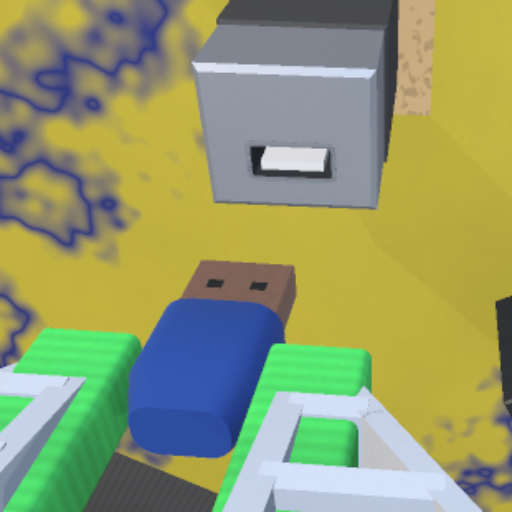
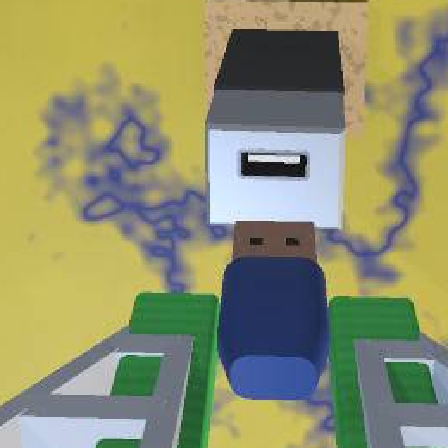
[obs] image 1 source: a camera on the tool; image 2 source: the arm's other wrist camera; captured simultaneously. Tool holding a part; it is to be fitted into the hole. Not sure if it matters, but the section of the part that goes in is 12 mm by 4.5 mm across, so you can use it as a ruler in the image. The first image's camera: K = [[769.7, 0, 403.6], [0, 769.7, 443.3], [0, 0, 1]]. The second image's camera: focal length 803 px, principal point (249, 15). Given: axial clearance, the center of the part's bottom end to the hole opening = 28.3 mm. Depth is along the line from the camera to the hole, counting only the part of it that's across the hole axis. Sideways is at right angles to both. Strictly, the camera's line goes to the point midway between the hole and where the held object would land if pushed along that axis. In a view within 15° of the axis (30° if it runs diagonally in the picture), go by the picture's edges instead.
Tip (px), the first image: (249, 277)
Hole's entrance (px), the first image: (291, 162)
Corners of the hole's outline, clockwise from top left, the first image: (249, 145), (330, 148), (331, 178), (253, 175)
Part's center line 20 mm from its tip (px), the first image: (207, 370)
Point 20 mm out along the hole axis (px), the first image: (269, 226)
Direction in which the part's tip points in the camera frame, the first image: [0.08, -0.67, 0.74]
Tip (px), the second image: (274, 233)
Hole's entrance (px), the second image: (273, 165)
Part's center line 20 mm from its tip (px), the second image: (273, 319)
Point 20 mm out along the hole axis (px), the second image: (267, 220)
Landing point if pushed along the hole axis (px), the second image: (281, 152)
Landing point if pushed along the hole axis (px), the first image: (283, 179)

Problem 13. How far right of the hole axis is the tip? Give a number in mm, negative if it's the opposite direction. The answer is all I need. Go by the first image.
0

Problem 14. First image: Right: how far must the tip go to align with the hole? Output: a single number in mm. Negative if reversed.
0

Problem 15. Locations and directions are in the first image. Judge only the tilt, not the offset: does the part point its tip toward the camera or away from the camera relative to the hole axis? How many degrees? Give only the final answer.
Away, 1°

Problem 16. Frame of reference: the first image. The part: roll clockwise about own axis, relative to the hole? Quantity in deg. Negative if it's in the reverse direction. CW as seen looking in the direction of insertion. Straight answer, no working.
0

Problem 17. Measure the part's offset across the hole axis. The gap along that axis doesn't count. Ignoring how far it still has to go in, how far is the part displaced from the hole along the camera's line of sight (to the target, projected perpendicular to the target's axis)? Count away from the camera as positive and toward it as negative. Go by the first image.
+3 mm

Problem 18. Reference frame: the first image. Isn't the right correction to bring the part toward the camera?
Yes

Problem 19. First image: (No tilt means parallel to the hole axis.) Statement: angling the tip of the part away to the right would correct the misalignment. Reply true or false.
false

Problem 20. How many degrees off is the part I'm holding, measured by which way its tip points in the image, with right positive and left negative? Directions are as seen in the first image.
3°

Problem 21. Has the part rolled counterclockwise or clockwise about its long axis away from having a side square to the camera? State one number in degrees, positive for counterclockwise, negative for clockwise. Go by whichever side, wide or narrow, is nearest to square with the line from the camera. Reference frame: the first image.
26

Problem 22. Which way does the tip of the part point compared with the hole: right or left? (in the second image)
Left
